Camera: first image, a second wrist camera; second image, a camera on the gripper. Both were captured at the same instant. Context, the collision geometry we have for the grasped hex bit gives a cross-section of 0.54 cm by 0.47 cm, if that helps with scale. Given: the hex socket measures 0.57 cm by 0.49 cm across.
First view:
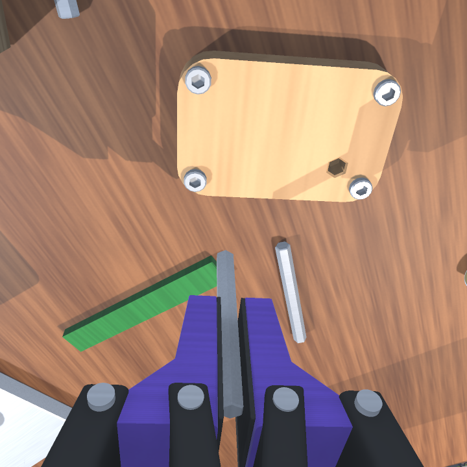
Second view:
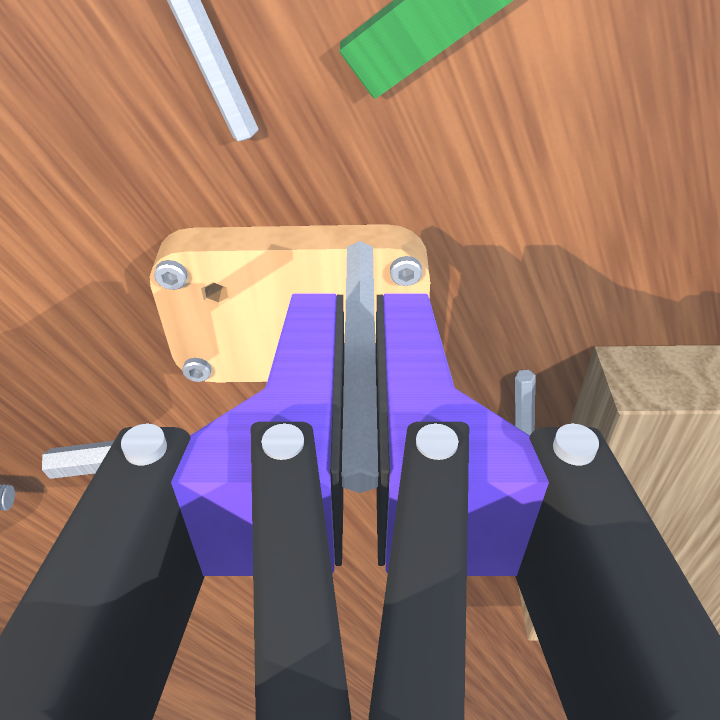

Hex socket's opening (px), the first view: [337, 167]
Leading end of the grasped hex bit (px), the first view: [224, 256]
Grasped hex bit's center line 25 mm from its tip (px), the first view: [227, 319]
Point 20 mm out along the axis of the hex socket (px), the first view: [355, 201]
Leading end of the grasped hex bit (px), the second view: [359, 252]
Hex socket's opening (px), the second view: [215, 294]
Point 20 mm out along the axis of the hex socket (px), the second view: [201, 357]
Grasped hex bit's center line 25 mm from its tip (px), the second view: [359, 347]
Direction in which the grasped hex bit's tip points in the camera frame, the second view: [0.00, -0.71, 0.71]
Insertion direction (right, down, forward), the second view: [0.00, -0.71, 0.71]
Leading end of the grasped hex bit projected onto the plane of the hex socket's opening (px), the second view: [359, 203]
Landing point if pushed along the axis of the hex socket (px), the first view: [223, 225]
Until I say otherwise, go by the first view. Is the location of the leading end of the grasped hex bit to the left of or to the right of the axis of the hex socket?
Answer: Left
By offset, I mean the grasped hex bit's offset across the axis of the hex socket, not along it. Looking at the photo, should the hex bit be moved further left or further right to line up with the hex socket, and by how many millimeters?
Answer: Further right, 38.3 mm
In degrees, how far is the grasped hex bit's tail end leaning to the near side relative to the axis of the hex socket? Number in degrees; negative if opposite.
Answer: 0.0
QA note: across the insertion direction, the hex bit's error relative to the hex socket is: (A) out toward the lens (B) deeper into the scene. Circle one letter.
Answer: B
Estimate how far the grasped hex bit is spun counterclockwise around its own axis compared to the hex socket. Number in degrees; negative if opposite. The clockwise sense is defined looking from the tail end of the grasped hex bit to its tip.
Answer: -1.2
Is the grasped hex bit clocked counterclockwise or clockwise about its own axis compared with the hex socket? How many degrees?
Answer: 1.2° clockwise
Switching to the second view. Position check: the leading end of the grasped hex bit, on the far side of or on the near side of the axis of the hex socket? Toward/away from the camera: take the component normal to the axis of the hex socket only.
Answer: Near side
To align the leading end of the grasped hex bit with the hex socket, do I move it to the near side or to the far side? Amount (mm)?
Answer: 28.9 mm to the far side
